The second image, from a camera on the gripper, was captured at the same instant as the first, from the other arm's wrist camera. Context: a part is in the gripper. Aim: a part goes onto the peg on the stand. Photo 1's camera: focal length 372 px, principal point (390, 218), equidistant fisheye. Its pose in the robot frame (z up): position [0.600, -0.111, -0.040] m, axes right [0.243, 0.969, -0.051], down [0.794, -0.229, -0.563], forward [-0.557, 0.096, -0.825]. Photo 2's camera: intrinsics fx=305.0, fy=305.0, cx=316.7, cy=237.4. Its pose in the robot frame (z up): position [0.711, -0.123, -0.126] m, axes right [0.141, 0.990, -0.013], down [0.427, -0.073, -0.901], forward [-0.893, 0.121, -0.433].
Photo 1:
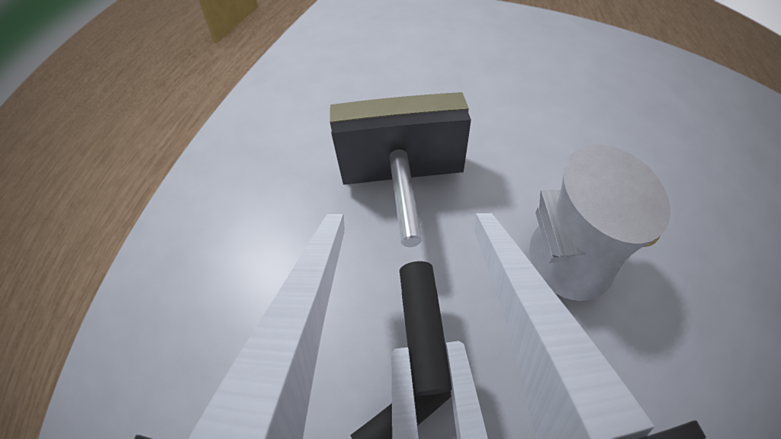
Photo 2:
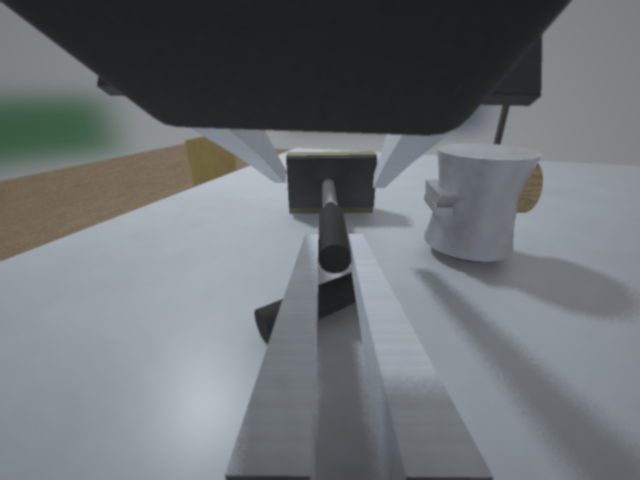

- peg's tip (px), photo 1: (411, 242)
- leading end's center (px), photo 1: (416, 268)
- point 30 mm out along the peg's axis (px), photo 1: (419, 297)
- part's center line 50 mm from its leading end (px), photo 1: (429, 370)
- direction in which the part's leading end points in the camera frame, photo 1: [-0.09, -0.82, 0.57]
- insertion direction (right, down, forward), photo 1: [-0.10, -0.82, 0.57]
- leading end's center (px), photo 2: (331, 215)
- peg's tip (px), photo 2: (330, 207)
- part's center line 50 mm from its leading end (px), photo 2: (334, 250)
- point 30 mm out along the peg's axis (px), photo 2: (331, 224)
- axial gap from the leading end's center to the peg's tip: 15 mm
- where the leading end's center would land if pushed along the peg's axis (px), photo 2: (330, 207)
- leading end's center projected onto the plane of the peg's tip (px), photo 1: (412, 242)
